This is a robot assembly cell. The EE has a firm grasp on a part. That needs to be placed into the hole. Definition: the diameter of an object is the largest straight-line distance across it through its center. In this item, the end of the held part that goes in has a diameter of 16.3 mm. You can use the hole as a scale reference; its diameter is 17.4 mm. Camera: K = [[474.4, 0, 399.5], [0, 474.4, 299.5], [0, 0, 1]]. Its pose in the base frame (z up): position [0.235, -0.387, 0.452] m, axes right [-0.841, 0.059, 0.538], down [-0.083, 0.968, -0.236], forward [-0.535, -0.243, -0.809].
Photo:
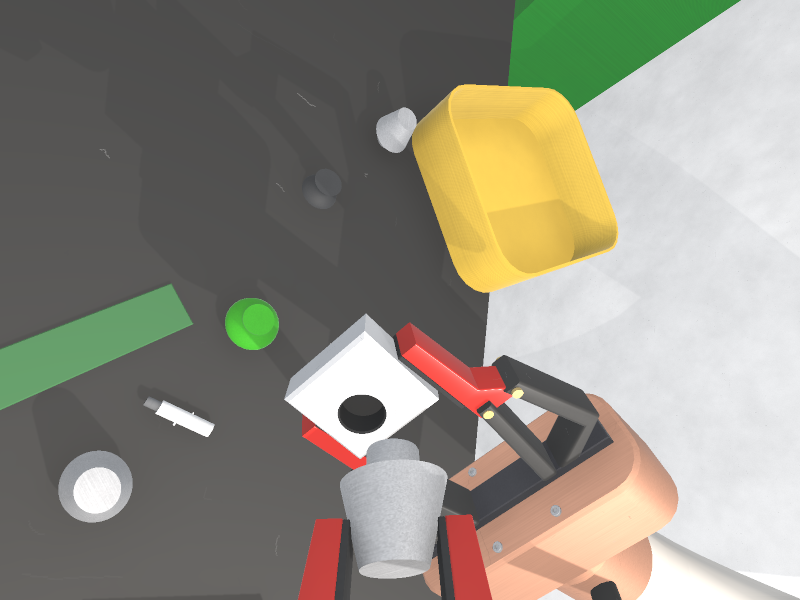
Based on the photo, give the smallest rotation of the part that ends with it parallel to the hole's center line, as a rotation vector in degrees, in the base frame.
[19, -1, -12]

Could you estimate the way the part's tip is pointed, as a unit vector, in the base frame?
[-0.29, -0.87, -0.39]

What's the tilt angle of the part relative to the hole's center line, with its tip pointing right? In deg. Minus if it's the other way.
-1

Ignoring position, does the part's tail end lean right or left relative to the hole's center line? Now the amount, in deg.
right, 1 degree

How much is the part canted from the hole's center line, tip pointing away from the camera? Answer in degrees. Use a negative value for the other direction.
-23

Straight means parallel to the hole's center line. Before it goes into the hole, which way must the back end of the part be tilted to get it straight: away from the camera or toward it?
The back end must be tilted 23° toward the camera.

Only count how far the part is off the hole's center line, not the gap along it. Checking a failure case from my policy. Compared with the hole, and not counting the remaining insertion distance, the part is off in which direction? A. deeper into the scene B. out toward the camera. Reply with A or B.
B

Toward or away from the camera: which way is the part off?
Toward the camera

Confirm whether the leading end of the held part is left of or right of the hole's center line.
right

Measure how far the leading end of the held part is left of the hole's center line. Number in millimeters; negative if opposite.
-10.8

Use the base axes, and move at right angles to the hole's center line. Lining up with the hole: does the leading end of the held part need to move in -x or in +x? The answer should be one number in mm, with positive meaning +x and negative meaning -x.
6.3
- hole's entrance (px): (362, 414)
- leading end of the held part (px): (392, 450)
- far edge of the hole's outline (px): (361, 432)
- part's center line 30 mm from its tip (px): (394, 555)
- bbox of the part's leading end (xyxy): [368, 438, 417, 460]
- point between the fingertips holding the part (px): (394, 534)
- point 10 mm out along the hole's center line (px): (360, 431)
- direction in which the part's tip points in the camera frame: [-0.02, -0.73, 0.68]
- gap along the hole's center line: 32.8 mm
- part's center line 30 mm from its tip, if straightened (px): (394, 532)
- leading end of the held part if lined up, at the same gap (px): (357, 478)
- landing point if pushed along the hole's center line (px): (391, 389)
